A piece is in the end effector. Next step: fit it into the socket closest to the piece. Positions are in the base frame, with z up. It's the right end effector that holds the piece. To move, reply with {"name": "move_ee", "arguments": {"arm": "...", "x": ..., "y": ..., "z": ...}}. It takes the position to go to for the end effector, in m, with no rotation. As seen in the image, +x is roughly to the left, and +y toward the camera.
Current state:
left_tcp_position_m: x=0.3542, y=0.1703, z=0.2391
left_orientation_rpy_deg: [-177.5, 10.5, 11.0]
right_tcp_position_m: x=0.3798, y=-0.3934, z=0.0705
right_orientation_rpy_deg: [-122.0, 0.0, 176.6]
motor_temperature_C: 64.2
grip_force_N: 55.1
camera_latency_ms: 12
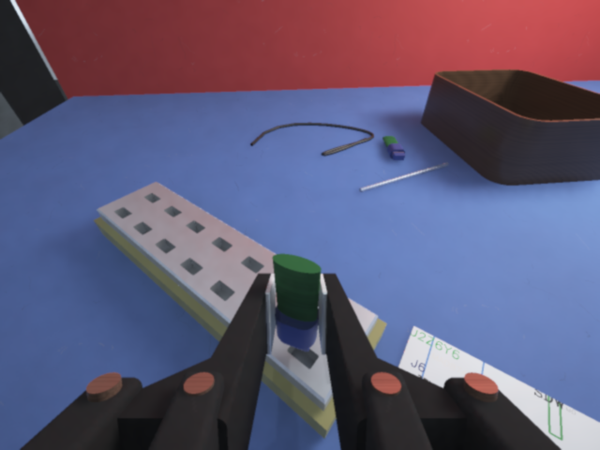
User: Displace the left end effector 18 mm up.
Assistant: {"name": "move_ee", "arguments": {"arm": "left", "x": 0.3542, "y": 0.1703, "z": 0.2571}}
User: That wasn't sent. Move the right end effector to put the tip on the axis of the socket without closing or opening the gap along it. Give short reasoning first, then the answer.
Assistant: Now at x=0.3798, y=-0.3934, z=0.0705
Move by x=-0.0024, y=0.0020, z=0.0000
x: 0.3798 - 0.0024 = 0.3774
y: -0.3934 + 0.0020 = -0.3914
z: 0.0705 + 0.0000 = 0.0705
Final answer: {"name": "move_ee", "arguments": {"arm": "right", "x": 0.3774, "y": -0.3914, "z": 0.0705}}
